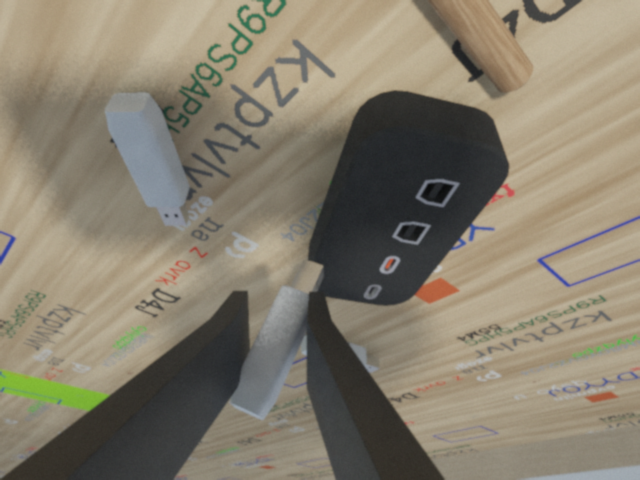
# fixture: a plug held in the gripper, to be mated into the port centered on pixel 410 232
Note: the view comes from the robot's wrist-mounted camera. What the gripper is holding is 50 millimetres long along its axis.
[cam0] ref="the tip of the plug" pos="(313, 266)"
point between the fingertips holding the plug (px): (279, 321)
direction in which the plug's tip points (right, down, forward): [0.38, -0.81, 0.45]
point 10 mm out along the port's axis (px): (413, 256)
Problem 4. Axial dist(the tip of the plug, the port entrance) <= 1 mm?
no
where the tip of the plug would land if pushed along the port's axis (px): (315, 245)
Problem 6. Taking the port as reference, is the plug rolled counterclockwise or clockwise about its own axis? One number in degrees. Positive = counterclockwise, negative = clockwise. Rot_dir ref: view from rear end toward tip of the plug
13
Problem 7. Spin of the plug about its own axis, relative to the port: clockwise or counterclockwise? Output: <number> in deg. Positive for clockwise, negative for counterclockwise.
-13
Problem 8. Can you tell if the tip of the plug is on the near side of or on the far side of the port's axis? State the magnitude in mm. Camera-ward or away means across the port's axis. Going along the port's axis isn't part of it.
far side, 5.9 mm
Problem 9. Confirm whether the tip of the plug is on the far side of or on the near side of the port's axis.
far side
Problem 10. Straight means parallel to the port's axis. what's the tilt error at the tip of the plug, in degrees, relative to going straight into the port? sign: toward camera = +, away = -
+7°
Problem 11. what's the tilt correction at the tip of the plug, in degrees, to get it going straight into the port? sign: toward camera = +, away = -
-7°
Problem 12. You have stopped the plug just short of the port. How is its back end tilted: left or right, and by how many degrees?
Left, 21°
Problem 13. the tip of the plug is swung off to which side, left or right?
right
